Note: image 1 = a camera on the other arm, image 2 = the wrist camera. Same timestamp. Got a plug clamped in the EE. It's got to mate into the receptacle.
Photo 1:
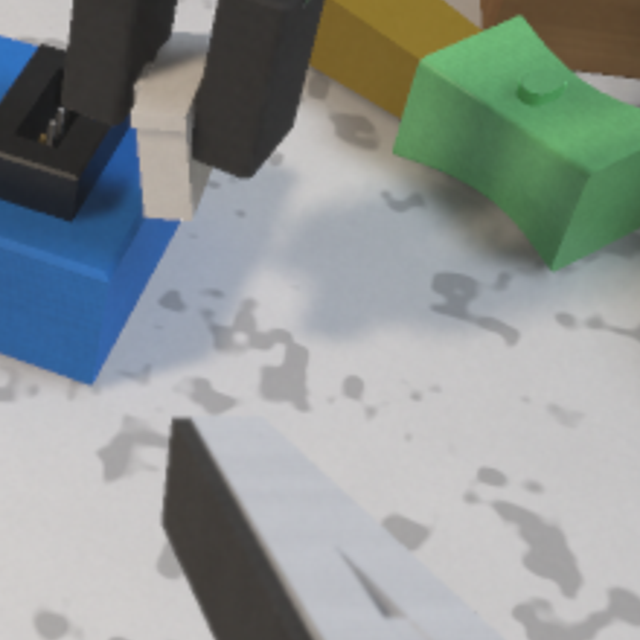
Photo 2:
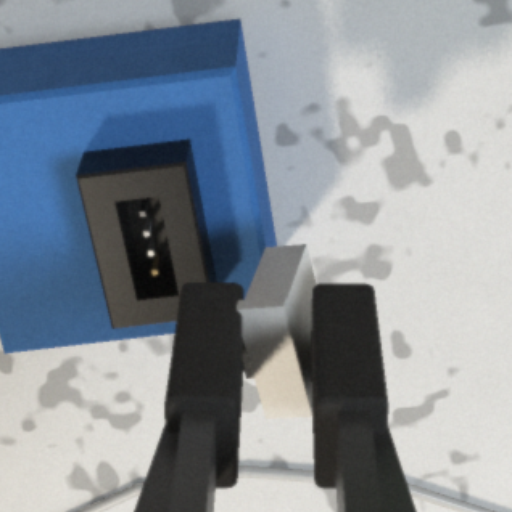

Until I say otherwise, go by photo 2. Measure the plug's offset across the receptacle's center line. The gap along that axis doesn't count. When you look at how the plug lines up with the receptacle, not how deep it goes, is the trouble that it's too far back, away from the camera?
Yes

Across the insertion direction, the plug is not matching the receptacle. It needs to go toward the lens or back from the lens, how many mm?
Toward the lens, 4 mm.

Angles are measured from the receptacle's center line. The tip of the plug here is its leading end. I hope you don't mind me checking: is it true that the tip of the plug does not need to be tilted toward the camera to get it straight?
Yes

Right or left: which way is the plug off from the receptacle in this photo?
It's off to the right.

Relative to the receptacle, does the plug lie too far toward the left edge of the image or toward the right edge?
It lies too far toward the right edge.

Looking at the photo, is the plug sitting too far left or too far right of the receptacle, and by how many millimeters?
Too far right, 20 mm

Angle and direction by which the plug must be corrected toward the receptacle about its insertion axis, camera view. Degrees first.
5° clockwise

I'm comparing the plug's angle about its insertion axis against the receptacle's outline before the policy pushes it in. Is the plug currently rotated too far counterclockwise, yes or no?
Yes.

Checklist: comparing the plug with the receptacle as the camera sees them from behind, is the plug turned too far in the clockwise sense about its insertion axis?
No

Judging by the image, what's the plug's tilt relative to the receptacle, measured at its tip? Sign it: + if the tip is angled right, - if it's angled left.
11°

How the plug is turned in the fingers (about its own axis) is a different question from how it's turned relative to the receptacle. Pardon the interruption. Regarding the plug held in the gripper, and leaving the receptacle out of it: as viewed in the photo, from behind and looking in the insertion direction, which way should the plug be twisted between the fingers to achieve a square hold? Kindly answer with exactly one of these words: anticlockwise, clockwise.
clockwise
